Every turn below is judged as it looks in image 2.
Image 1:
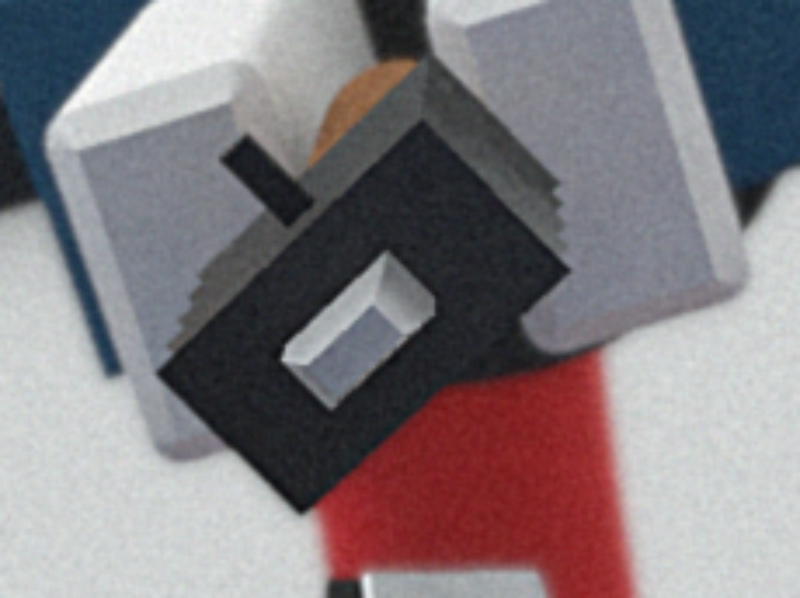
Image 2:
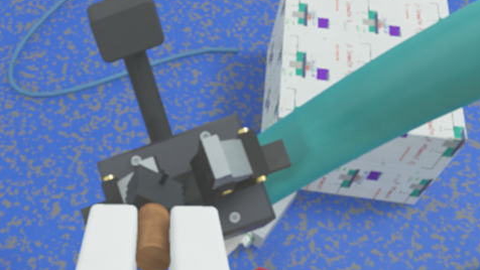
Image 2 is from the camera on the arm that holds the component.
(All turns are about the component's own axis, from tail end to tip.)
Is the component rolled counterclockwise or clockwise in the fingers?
clockwise
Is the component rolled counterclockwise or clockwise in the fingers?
clockwise
